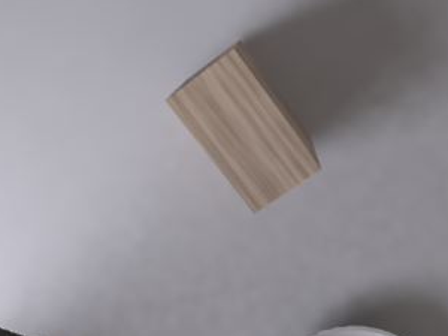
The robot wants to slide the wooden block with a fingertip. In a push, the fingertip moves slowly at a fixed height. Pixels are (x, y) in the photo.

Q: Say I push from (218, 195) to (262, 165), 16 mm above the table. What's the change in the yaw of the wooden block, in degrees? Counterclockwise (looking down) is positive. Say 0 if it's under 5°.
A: 29
